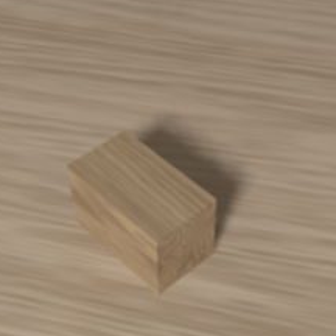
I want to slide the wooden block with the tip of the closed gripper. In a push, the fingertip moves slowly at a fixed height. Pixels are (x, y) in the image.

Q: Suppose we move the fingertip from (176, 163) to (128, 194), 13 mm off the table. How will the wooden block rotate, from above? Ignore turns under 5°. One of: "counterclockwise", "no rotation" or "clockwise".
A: counterclockwise

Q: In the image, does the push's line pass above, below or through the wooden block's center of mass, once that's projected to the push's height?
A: Above it

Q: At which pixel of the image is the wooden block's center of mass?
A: (141, 210)

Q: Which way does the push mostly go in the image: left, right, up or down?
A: left
